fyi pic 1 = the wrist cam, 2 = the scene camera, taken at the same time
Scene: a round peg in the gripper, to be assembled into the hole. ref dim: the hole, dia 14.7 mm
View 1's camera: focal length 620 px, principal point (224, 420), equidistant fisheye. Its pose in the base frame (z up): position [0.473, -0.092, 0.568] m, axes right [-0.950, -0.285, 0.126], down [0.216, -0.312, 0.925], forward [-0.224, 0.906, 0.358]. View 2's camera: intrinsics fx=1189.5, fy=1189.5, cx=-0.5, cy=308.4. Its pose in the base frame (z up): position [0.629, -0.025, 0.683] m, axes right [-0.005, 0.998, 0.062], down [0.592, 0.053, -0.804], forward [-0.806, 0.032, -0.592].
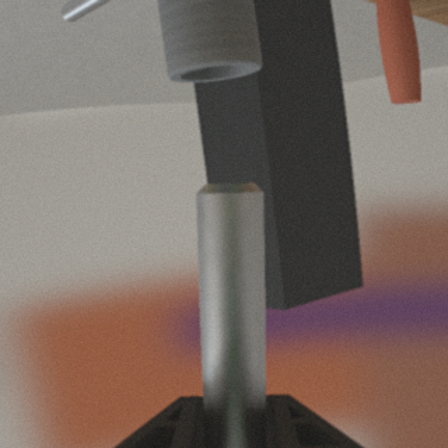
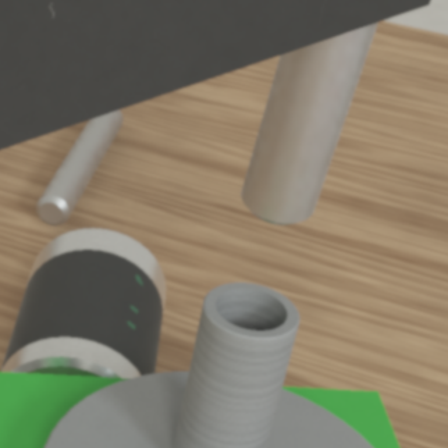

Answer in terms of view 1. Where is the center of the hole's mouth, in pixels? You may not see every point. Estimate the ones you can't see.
(215, 72)

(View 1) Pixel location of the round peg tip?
(229, 183)

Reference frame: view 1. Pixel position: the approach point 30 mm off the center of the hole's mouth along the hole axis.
(233, 210)

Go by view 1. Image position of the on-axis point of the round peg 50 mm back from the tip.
(234, 407)

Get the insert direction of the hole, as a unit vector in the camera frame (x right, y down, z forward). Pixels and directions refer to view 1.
[-0.13, -0.93, -0.36]

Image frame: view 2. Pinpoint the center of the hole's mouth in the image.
(251, 309)

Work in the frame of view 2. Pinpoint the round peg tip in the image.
(275, 208)

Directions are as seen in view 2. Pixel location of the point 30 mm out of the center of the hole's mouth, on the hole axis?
(281, 182)

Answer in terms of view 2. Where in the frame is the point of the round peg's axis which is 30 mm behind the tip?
(317, 72)

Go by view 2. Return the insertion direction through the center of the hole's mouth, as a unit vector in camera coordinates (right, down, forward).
[-0.06, 0.80, 0.59]

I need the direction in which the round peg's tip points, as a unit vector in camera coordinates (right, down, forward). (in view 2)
[-0.10, 0.74, 0.66]

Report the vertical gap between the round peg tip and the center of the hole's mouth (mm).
24.1 mm

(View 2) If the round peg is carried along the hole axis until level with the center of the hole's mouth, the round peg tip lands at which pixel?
(251, 309)

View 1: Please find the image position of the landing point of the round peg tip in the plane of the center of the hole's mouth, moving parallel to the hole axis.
(214, 73)

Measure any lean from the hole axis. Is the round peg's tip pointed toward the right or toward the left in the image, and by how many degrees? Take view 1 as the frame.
Toward the right, 5.7°

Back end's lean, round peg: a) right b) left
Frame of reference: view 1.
b
